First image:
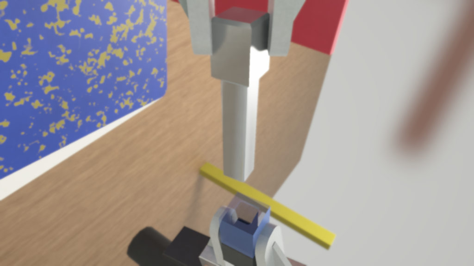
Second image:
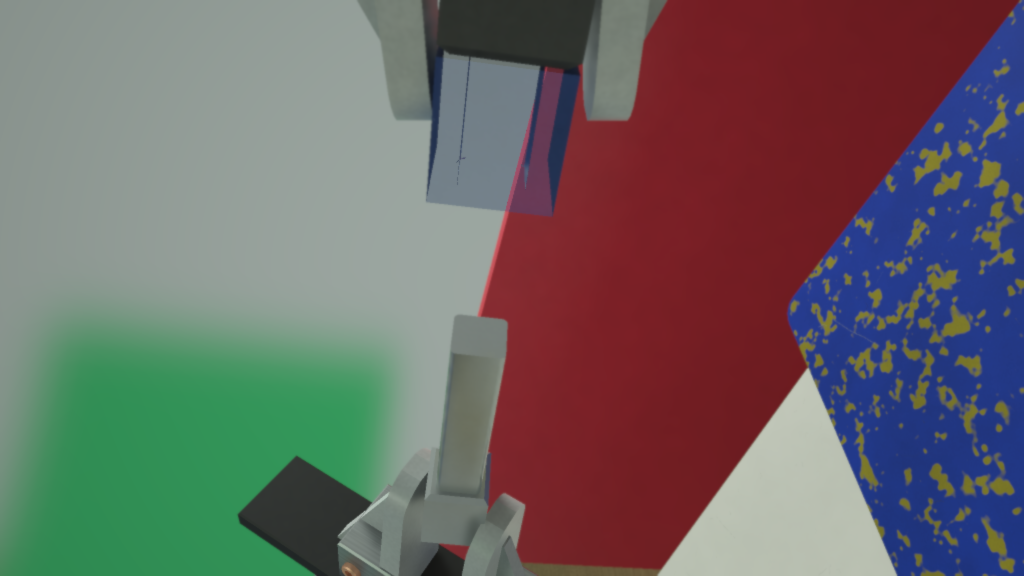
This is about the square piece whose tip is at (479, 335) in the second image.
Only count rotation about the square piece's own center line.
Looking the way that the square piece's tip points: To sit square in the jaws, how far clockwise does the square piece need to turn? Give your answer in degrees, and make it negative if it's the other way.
-28
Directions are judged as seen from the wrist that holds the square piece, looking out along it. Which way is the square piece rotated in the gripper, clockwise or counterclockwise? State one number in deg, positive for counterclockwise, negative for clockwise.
-28
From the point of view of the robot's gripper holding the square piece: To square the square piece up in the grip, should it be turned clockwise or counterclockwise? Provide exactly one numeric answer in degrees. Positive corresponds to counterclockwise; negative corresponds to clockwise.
28
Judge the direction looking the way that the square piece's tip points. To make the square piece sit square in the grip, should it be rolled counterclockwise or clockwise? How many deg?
Counterclockwise, 28 deg
